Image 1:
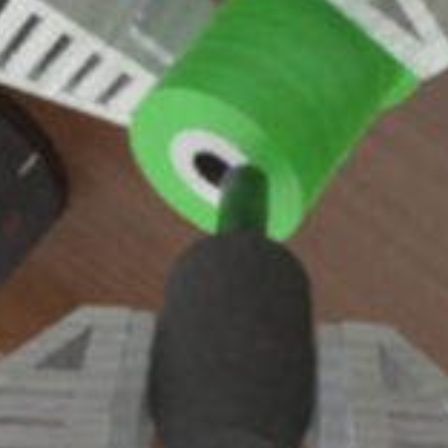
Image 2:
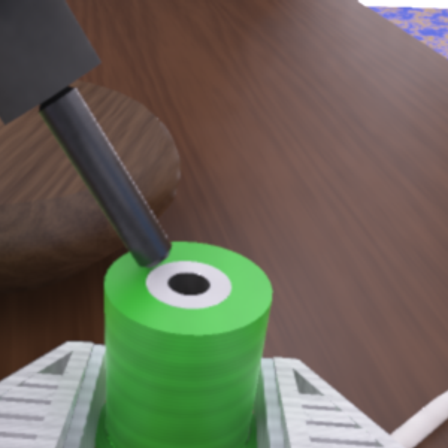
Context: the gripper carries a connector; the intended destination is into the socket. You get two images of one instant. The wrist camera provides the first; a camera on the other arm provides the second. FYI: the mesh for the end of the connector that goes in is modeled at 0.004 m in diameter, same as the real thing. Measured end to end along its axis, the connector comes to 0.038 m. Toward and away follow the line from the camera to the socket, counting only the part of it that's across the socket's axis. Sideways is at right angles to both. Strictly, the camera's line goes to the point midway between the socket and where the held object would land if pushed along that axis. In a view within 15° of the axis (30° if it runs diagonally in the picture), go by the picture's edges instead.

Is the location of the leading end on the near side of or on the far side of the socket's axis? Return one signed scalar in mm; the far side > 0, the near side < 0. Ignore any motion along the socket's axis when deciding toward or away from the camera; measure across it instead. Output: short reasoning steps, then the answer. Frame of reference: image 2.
Image 2: leading end at (158,259), socket at (188,284)
Image 1: leading end at (245,183), socket at (214,170)
Let g be the gap along the axis, d the offset away from image 2's camera, and s the offset to the right in image 2
s ≈ -3.2 mm
In image 2 it looks 2.2 mm out along the axis: 0.84 g + 0.54 d + 0.02 s = 2.2
In image 1 it looks 2.6 mm across the axis (right is positive): 0.99 d - 0.13 s = 2.6
Solving: g = 1.3 mm, d = 2.2 mm
Final answer: 2.2
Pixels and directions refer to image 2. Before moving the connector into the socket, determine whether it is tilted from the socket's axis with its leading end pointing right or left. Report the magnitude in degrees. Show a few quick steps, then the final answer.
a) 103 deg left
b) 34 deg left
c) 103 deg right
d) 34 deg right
Leading end at (158,259)
20 mm back along its center line: (39,72)
If it were straight, that would be at (167,47)
The difference has a component of 132.6 px left
At about 11.89 px/mm, that's 132.6 / 11.89 = 11.2 mm
Its back end leans asin(11.2 / 20) = 34° that way, so its leading end points right
Final answer: d
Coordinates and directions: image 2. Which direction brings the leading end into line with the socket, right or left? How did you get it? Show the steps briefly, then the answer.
Leading end at (158,259), socket at (188,284)
Gap along the axis ≈ 1.2 mm
Pushed straight in, it lands at (157,270)
Its miss has a component of 32.0 px left
Scale that way ≈ 10.04 px/mm
Offset = 32.0 / 10.04 = 3.2 mm
Final answer: right
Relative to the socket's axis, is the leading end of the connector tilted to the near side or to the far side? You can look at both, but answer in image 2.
near side
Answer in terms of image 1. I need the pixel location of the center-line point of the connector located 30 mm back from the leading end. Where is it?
(231,394)
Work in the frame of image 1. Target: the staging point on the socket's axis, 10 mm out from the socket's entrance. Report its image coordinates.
(150,252)
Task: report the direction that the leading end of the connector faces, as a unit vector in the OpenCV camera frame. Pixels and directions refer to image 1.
[0.03, -0.55, 0.83]
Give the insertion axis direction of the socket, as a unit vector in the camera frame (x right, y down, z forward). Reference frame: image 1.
[0.49, -0.72, 0.49]
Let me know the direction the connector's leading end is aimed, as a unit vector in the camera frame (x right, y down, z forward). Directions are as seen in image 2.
[0.50, 0.76, 0.42]
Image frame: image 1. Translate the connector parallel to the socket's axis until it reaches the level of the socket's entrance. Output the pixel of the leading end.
(252,174)
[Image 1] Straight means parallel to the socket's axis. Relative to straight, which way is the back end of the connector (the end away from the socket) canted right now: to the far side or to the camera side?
Camera side
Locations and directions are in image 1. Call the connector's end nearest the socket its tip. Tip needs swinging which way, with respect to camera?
Toward the camera.
